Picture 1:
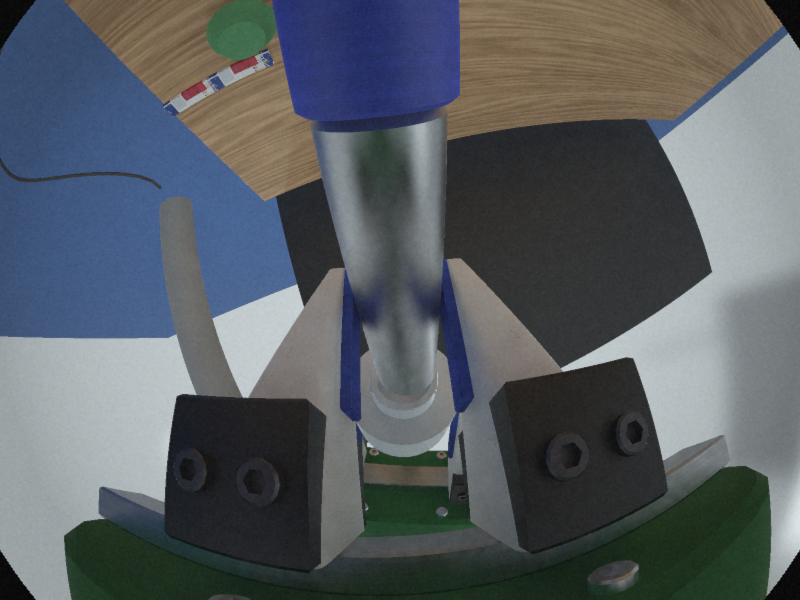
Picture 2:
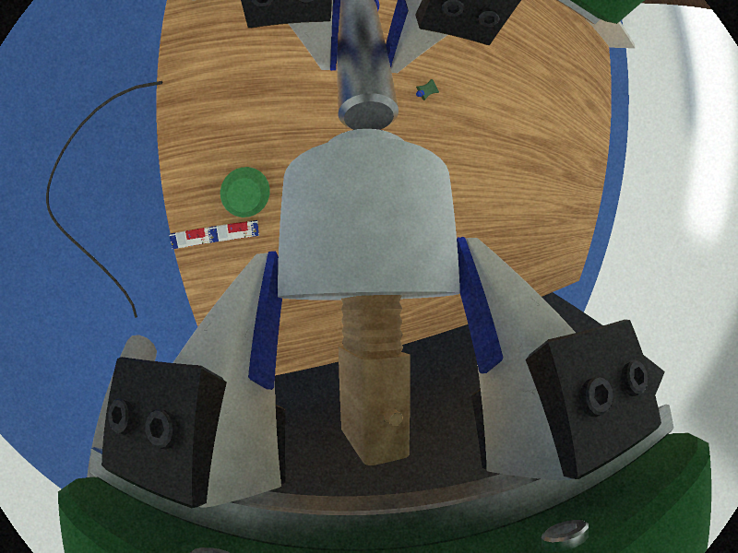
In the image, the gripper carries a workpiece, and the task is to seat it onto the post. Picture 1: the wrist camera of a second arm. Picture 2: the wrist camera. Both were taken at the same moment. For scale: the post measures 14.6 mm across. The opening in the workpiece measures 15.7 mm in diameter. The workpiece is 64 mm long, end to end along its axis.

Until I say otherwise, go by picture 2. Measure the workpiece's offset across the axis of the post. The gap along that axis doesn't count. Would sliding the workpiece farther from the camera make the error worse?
Yes

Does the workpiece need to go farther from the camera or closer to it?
Closer to the camera, by 2.0 mm.
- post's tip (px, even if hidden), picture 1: [406, 370]
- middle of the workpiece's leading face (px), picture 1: [403, 377]
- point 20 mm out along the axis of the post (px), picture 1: [409, 397]
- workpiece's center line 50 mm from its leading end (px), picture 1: [403, 423]
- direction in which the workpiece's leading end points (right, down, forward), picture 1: [-0.01, -0.63, -0.78]
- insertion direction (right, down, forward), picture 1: [-0.07, -0.63, -0.77]
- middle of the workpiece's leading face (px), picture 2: [366, 153]
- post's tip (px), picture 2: [368, 117]
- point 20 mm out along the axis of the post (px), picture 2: [376, 190]
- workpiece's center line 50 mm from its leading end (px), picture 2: [370, 382]
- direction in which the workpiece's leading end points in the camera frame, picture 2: [-0.02, -0.99, 0.12]
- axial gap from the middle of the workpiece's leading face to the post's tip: 9.2 mm
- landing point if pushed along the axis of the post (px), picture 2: [363, 123]
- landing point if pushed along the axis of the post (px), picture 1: [401, 363]

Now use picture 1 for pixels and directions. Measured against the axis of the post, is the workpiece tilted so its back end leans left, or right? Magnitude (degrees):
left, 3.1 deg

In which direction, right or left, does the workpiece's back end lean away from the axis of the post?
left
